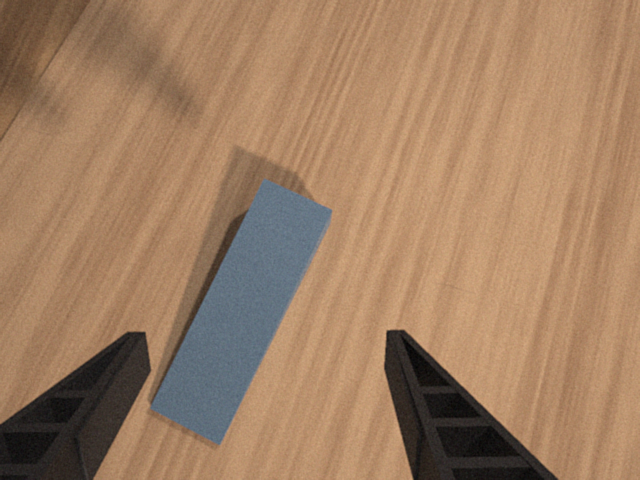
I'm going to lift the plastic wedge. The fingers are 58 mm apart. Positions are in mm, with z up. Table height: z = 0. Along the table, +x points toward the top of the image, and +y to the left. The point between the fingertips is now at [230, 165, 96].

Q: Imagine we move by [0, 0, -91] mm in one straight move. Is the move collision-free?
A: No.

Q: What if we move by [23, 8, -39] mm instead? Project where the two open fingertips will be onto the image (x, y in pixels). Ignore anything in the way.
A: [169, 283] and [339, 283]

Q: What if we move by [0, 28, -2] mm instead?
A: [37, 351] and [272, 349]

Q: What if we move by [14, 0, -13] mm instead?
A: [170, 299] and [375, 297]

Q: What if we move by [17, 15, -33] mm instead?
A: [141, 299] and [319, 298]
